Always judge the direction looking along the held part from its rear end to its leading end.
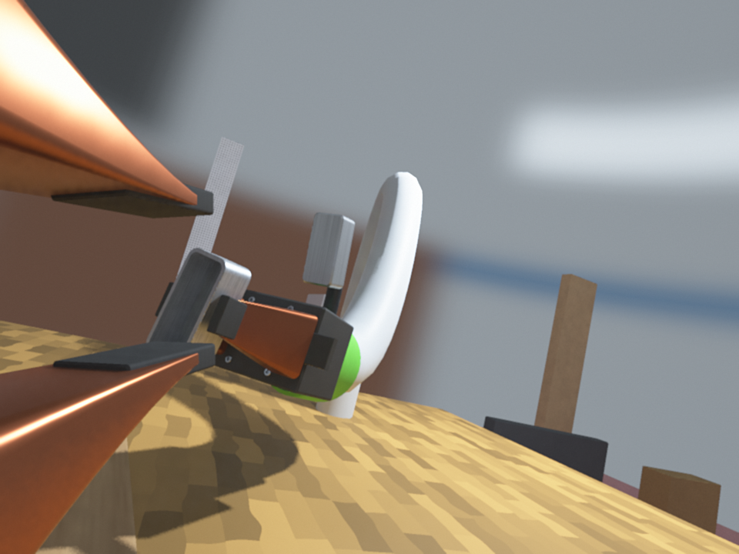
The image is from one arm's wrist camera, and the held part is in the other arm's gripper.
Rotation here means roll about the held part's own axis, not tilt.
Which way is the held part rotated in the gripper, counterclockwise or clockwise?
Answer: Counterclockwise
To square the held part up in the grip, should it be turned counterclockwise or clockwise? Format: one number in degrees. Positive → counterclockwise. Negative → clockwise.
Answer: -10
